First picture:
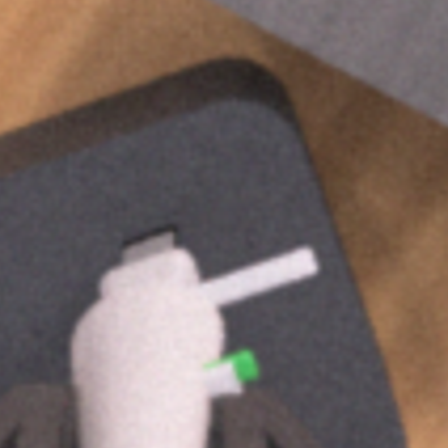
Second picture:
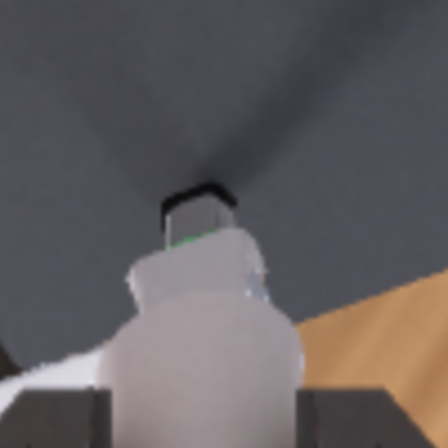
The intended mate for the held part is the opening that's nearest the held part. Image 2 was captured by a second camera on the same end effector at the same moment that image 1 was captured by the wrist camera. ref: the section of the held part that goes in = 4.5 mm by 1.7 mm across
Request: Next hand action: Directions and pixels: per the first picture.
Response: It's lined up and straight, so guide it straight in.
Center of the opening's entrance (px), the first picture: (152, 245)
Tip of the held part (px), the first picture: (151, 244)
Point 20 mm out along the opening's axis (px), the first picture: (148, 319)
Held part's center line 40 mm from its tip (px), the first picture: (143, 414)
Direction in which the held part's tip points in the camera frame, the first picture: [0.01, -0.25, 0.97]
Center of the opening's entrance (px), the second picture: (195, 205)
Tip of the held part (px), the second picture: (195, 207)
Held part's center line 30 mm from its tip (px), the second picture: (200, 410)
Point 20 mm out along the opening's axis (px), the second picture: (197, 331)
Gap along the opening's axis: 0.2 mm
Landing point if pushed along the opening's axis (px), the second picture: (195, 206)
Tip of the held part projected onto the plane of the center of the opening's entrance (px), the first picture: (151, 244)
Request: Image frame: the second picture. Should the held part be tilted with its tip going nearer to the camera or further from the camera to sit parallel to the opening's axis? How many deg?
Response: 0°
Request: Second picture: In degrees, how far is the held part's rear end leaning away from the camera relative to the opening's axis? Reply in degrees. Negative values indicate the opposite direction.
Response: 0
